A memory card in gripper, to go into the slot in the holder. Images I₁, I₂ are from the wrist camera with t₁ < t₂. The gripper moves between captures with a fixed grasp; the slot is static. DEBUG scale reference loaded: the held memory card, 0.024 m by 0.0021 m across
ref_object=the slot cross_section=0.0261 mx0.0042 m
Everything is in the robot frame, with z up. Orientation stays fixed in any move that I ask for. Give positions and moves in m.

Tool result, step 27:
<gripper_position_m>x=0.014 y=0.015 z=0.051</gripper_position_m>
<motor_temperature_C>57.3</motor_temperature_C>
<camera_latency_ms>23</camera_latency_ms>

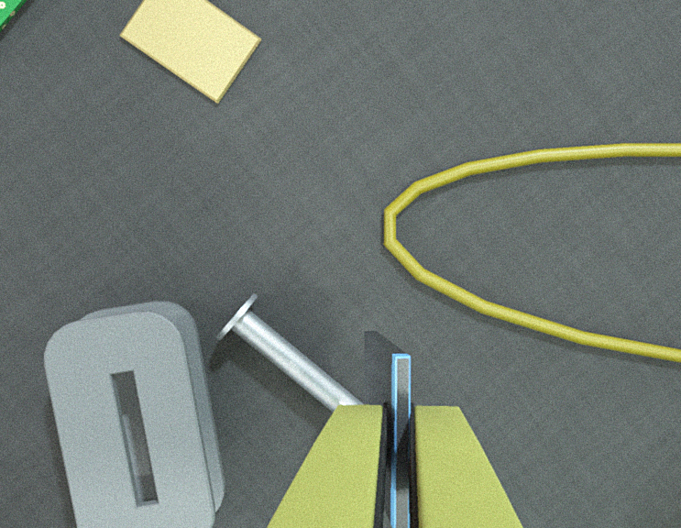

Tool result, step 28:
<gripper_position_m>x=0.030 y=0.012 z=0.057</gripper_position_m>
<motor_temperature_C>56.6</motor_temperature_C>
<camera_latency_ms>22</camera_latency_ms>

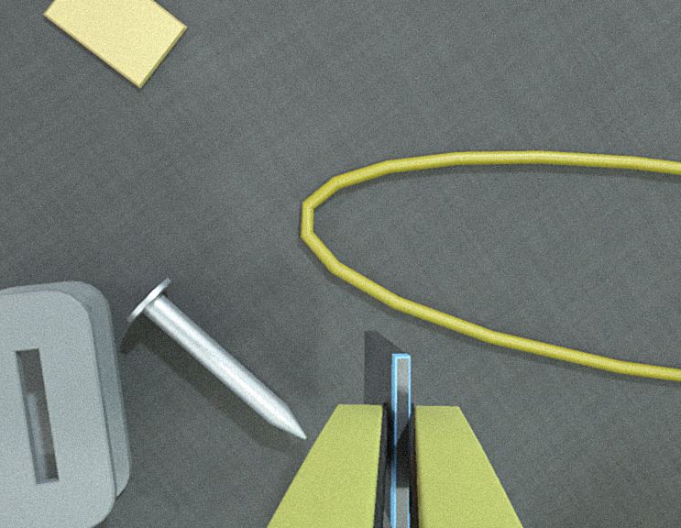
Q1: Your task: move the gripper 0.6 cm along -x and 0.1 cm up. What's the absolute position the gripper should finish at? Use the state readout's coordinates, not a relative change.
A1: x=0.024 y=0.012 z=0.058
